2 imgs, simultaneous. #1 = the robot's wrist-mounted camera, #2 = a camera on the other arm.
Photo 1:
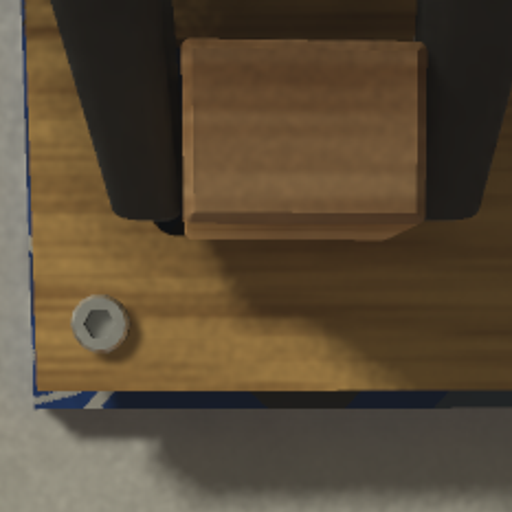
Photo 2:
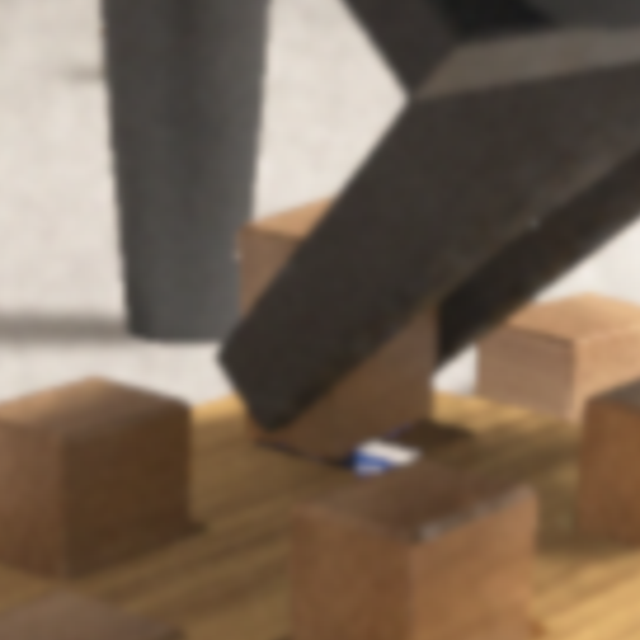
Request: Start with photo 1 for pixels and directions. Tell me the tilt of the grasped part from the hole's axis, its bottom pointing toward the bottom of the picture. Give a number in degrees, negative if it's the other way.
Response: 0.3
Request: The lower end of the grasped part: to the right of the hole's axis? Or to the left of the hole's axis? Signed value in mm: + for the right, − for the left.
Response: 1.3
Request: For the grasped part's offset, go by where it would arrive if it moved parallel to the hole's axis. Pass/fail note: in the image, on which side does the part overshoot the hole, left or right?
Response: Right
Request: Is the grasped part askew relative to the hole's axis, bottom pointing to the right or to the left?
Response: Left
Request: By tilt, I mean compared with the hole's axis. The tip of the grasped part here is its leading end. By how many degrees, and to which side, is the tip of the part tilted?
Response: 4.3° to the left
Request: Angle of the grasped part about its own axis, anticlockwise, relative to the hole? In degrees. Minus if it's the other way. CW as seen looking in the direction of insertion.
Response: -0.2
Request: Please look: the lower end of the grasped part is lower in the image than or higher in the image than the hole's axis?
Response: Lower
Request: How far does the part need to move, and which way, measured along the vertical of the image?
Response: 2.0 mm toward the top
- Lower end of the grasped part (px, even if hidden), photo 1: [287, 163]
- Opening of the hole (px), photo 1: [270, 137]
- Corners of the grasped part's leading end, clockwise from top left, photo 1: [190, 92], [382, 94], [381, 232], [192, 231]
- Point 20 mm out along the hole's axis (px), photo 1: [262, 107]
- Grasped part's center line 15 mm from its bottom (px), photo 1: [299, 143]
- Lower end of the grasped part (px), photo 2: [341, 428]
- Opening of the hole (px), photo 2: [365, 437]
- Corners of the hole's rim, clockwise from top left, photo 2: [243, 442], [365, 402], [483, 431], [364, 475]
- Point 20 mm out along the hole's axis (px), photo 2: [371, 243]
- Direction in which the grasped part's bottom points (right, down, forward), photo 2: [0.01, 0.92, 0.40]
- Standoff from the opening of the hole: 0.8 mm
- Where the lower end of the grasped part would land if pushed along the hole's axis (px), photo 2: [341, 435]
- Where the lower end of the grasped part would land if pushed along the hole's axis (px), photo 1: [287, 163]
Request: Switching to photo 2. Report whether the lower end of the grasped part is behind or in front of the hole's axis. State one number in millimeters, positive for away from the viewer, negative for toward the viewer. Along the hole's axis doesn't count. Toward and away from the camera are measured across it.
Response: 0.2
